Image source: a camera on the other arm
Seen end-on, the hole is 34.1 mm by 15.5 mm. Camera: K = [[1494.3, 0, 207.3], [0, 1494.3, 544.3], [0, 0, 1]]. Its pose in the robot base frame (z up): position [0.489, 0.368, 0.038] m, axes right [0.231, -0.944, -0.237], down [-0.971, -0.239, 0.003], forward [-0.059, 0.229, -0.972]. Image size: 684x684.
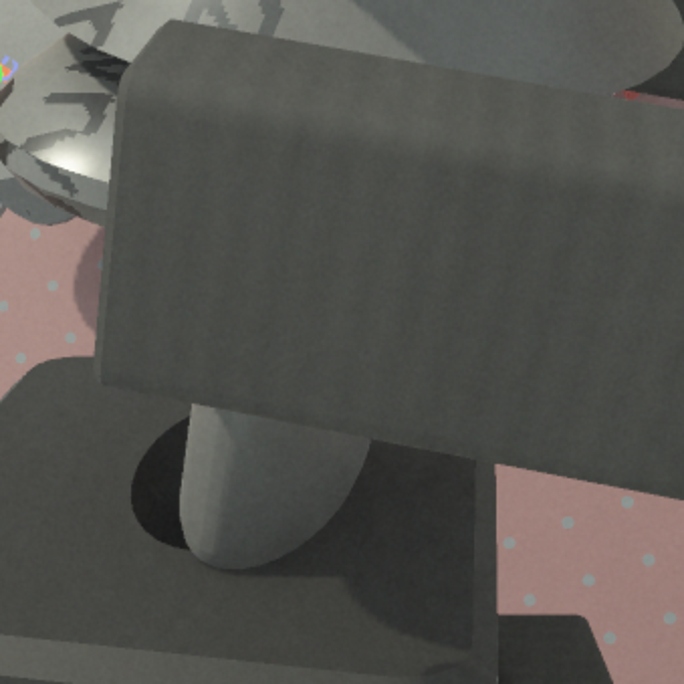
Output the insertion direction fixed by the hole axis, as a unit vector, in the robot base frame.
[-0.91, -0.09, -0.40]
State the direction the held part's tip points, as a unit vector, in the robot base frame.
[-0.85, 0.05, -0.52]
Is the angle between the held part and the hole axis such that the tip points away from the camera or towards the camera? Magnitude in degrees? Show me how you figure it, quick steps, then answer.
If it were straight, the held part would be seen about 68° from end-on
It's seen about 59° from end-on
Its back end leans 68 - 59 = 9° towards the camera, so its tip points away from the camera
So: away, 9 degrees
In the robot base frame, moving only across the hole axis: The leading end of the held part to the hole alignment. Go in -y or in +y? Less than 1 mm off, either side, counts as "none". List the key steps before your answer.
Move right ≈ -4.0 mm, along [0.19, -0.96, -0.21]
Move away from the camera ≈ 6.2 mm, along [0.37, 0.27, -0.89]
y: -4.0 × -0.96 + 6.2 × 0.27 = 5.5 mm
So: +y
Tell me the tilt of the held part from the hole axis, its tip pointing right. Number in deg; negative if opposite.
-6
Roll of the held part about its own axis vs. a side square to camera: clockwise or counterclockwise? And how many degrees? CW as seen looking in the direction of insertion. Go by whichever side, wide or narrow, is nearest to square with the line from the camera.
clockwise, 14 degrees
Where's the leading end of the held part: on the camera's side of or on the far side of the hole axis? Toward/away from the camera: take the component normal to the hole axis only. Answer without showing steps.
camera's side
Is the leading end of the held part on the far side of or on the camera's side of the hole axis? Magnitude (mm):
camera's side, 6.2 mm
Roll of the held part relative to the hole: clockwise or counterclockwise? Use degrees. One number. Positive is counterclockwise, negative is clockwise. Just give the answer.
-11
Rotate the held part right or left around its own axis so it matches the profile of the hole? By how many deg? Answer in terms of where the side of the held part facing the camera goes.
right, 11 degrees
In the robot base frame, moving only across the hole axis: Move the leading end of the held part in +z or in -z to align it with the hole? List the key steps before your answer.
Move right ≈ -4.0 mm, along [0.19, -0.96, -0.21]
Move away from the camera ≈ 6.2 mm, along [0.37, 0.27, -0.89]
z: -4.0 × -0.21 + 6.2 × -0.89 = -4.7 mm
So: -z
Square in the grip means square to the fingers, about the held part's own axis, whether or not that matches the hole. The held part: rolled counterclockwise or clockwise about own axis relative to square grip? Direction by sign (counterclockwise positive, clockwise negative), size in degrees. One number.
-11
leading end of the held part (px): (277, 474)
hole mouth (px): (229, 468)
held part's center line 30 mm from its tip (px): (341, 112)
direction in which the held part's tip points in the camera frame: [-0.12, 0.82, 0.57]
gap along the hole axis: 2.2 mm
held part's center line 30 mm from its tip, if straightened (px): (298, 91)
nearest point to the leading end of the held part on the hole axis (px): (230, 444)
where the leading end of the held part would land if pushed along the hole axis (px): (276, 498)
